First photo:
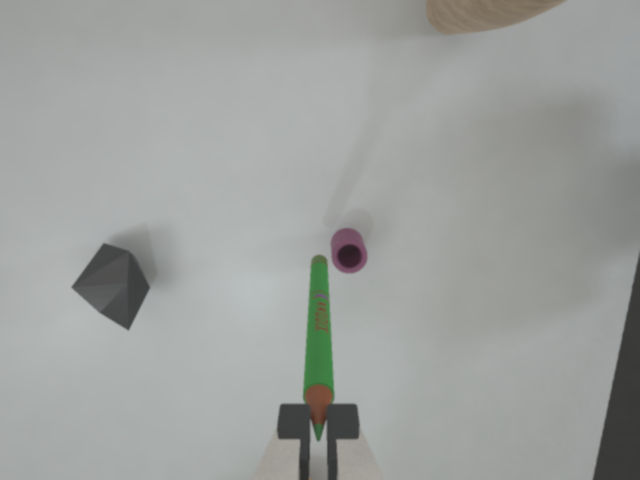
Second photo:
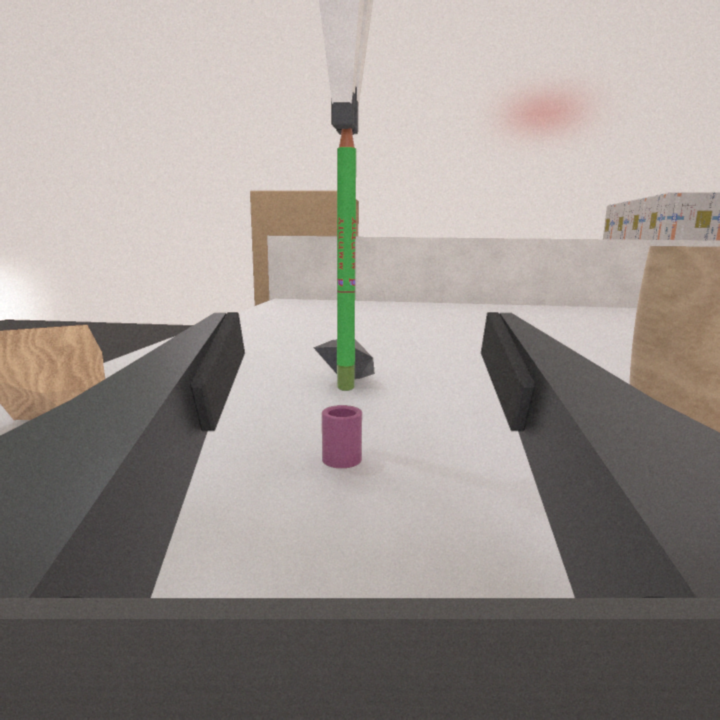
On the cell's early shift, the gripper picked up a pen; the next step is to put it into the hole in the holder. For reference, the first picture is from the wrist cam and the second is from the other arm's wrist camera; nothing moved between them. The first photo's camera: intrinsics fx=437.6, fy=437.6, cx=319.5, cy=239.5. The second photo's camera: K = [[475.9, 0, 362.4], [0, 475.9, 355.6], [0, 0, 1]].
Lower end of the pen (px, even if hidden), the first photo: (319, 262)
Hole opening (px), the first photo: (349, 256)
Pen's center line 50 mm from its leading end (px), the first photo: (319, 296)
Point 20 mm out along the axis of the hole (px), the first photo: (352, 268)
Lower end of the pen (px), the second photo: (345, 389)
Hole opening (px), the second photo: (342, 411)
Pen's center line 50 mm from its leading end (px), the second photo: (346, 301)
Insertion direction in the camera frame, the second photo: [-0.01, 0.97, 0.23]
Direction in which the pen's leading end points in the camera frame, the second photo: [-0.01, 0.97, 0.23]
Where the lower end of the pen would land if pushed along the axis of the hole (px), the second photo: (345, 400)
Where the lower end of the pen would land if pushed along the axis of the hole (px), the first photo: (319, 258)
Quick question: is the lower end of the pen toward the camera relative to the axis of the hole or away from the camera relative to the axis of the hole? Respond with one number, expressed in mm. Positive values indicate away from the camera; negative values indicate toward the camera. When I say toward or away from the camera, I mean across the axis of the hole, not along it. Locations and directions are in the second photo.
18.2
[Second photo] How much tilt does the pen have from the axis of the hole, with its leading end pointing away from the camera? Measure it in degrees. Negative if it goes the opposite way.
0
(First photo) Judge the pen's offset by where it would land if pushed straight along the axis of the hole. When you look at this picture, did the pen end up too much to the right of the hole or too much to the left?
left
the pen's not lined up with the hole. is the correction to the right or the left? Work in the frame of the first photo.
to the right
